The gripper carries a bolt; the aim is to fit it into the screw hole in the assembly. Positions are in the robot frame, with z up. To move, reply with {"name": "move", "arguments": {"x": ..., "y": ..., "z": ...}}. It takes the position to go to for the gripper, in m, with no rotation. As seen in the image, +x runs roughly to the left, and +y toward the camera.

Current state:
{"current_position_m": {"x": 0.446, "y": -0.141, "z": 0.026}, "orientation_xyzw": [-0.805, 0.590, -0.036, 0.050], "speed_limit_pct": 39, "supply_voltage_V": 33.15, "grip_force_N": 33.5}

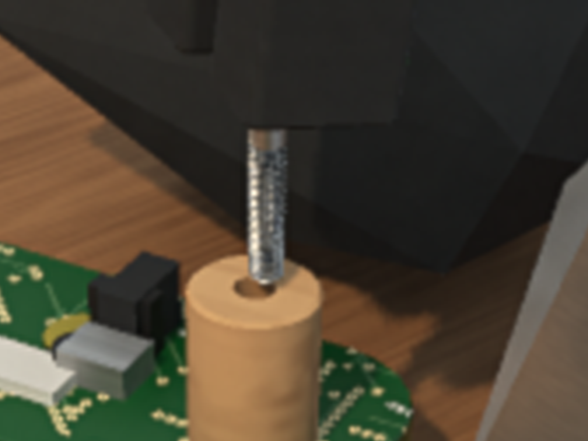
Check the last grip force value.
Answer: 33.5 N
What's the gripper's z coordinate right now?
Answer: 0.026 m
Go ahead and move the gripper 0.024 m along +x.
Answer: {"name": "move", "arguments": {"x": 0.470, "y": -0.141, "z": 0.026}}
